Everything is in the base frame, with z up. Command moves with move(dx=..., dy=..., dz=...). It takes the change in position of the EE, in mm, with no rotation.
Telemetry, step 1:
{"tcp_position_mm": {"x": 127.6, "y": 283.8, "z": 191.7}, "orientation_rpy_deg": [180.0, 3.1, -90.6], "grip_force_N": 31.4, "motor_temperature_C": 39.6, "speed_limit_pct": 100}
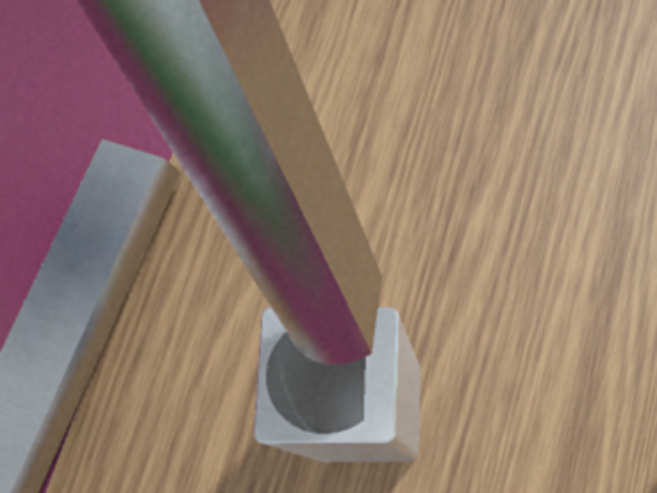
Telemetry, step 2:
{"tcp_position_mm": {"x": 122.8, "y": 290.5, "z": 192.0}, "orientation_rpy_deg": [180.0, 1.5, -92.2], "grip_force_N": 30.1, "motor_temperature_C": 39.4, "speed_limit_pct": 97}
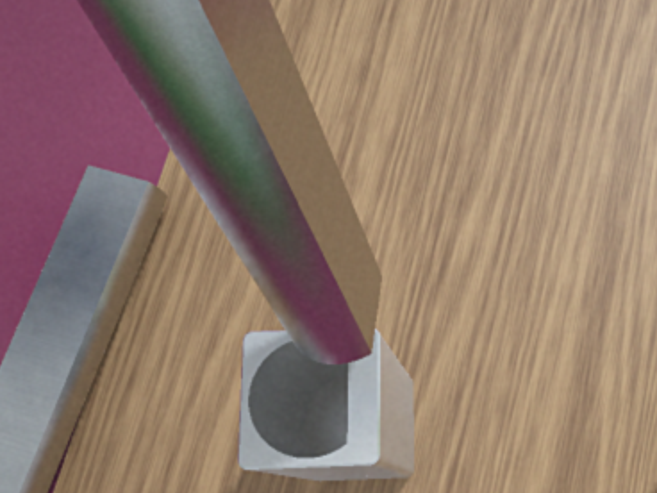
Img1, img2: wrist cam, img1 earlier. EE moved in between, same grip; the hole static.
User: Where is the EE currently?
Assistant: {"x": 122.8, "y": 290.5, "z": 192.0}
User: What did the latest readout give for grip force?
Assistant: 30.1 N
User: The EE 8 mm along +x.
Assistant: move(dx=8.0, dy=0.0, dz=0.0)
